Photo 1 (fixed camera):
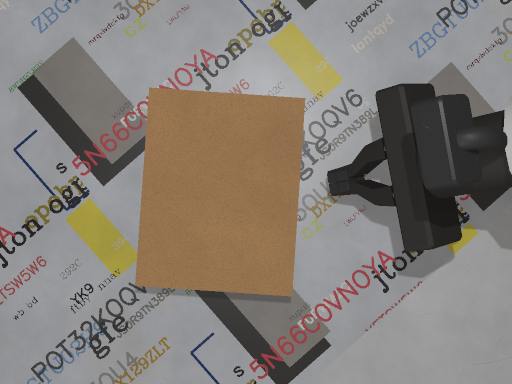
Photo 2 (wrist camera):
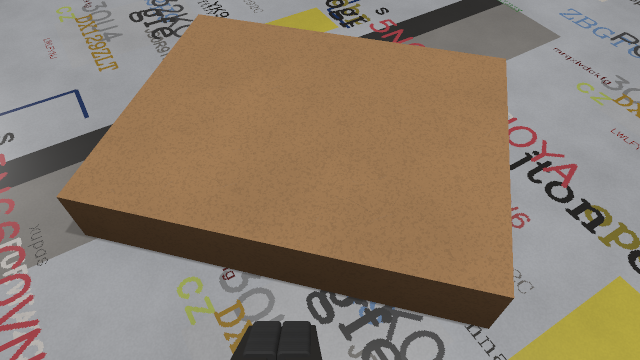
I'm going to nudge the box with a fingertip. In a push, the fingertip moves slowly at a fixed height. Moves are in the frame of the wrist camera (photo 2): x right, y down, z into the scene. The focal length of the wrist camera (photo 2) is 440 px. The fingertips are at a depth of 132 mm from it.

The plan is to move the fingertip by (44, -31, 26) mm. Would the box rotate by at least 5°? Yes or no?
Yes

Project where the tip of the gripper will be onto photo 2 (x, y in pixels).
(411, 241)
